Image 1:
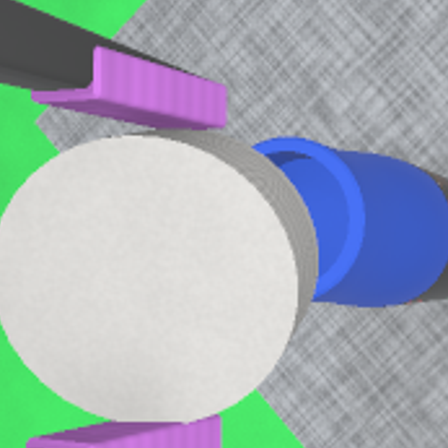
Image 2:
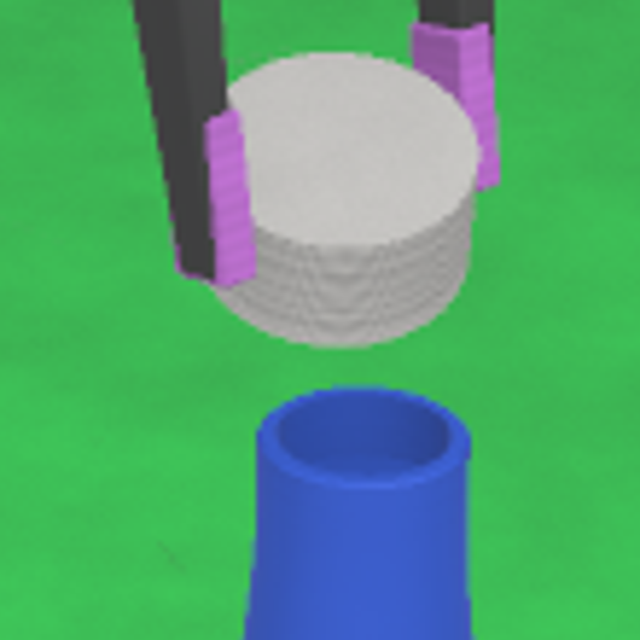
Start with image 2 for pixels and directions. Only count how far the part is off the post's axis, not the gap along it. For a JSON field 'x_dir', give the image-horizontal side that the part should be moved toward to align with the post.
right
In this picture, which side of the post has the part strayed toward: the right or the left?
It has strayed toward the left.
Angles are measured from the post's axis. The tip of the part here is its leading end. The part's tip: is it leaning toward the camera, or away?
away
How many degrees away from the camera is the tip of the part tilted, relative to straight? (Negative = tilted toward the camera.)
20°
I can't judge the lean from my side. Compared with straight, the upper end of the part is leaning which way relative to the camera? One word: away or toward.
toward
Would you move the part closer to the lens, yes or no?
No
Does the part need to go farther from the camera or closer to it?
Farther from the camera, by 4.9 mm.
